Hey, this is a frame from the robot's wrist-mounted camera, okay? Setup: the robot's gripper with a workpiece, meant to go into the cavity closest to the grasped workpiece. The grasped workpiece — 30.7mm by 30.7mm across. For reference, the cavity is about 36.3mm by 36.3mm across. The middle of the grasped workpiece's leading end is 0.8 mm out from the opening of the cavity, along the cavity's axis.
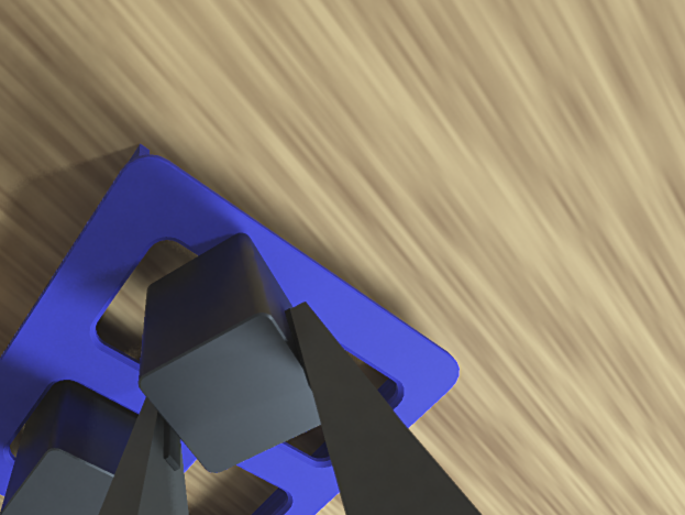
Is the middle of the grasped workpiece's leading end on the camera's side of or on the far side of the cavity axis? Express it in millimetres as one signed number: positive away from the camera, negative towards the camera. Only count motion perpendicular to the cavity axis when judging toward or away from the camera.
-3.9
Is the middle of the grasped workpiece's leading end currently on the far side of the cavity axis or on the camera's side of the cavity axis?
camera's side
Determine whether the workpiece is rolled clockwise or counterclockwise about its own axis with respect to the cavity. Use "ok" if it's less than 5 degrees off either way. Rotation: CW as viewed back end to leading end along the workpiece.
clockwise
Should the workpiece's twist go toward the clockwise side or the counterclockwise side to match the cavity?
counterclockwise
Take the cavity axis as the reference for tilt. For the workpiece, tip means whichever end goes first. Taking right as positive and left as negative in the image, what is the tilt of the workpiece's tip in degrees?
2°
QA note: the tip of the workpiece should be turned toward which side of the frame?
Left
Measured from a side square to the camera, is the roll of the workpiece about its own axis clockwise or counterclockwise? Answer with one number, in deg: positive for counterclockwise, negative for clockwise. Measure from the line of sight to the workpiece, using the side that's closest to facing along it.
+23
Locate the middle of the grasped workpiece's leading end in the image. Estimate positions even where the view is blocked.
(222, 303)
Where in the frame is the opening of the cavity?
(179, 321)
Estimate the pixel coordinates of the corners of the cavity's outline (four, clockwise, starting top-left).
(161, 233), (273, 305), (194, 397), (87, 338)
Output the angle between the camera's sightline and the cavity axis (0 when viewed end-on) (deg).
29 degrees
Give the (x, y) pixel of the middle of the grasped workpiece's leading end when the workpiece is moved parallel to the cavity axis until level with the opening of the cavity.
(222, 302)
